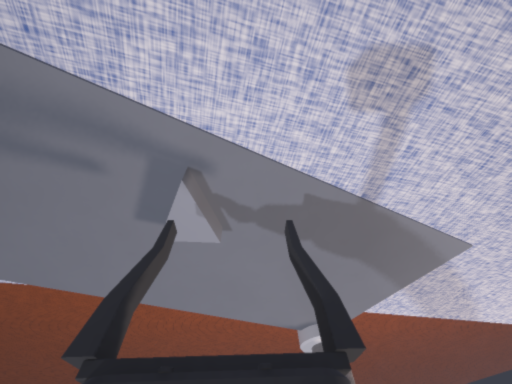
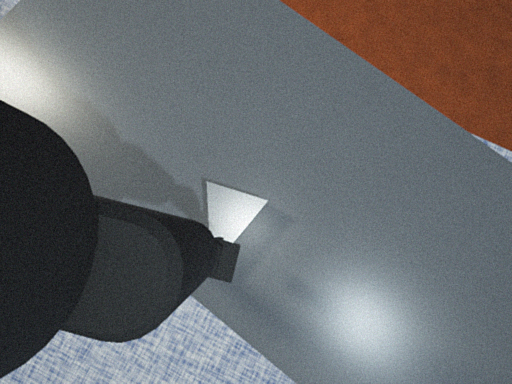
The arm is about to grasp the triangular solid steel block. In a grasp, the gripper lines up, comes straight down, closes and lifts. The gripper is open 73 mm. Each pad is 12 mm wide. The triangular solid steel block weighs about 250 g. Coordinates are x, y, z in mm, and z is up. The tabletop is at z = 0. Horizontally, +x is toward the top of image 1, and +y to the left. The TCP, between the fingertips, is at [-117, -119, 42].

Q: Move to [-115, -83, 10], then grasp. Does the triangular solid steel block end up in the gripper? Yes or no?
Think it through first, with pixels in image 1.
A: Open fingertips: [138, 196] and [233, 196]
Their height above the table: 10 mm
Way in: clear.
The fingers overlap it by 8 mm from their tips.
Width at the pads: 20 mm
Once gripped, the pads press on it about 20° from head-on.
Weight: about 250 g
Center of mass: [190, 216], 22 mm horizontally from the middle of where it's gripped
The pads can hold that.
Answer: Yes

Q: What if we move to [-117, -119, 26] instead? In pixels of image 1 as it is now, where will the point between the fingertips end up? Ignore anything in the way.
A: [232, 210]

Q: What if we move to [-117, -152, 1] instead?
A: [273, 188]

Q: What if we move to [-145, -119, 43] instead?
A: [233, 253]
